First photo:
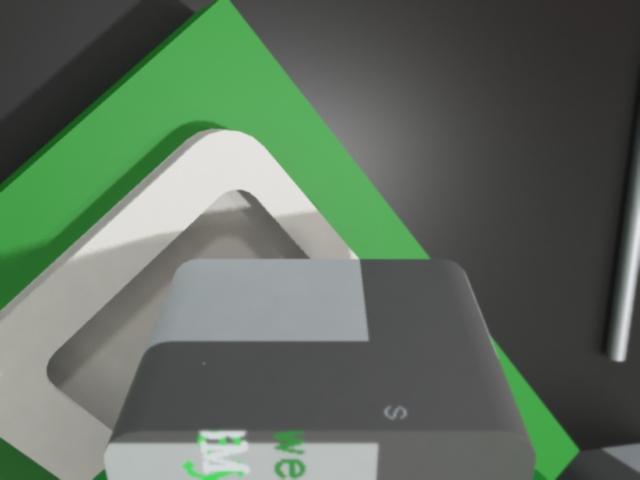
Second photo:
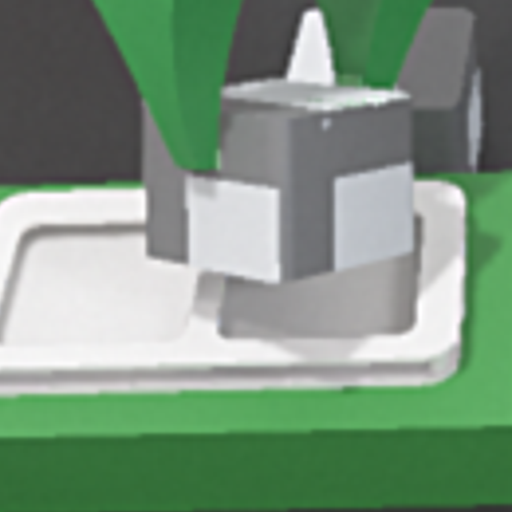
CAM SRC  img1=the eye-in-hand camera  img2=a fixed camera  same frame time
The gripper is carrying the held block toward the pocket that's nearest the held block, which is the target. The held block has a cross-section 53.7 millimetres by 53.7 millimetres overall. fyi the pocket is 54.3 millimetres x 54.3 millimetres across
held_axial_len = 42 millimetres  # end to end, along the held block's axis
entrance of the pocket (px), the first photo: (230, 357)
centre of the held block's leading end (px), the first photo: (319, 376)
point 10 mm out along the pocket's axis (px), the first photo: (243, 375)
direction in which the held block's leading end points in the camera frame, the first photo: [0.00, -0.47, 0.88]
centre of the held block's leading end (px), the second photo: (280, 253)
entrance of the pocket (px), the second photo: (322, 273)
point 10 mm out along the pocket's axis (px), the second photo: (318, 245)
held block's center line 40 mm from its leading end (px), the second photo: (277, 105)
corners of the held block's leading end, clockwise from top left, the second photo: (137, 256), (278, 225), (421, 249), (282, 284)
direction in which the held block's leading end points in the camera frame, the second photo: [0.01, 0.99, 0.13]
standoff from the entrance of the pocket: 16.3 mm
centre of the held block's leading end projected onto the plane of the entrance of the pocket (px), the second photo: (286, 299)
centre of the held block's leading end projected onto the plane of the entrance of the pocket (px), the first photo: (291, 347)
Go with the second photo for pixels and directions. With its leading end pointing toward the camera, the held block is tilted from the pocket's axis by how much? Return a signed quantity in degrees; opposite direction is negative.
26.8
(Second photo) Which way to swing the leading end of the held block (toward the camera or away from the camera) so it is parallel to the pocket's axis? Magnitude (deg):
away, 26.8°
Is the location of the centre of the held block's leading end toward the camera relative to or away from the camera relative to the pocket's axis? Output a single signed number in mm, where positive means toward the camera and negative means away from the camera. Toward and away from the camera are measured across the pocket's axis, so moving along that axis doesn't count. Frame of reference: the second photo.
9.1
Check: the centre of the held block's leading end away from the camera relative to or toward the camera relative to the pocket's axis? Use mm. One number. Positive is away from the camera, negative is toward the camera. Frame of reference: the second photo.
-9.1
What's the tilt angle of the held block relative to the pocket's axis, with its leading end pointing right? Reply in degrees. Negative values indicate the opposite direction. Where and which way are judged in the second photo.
-6.3
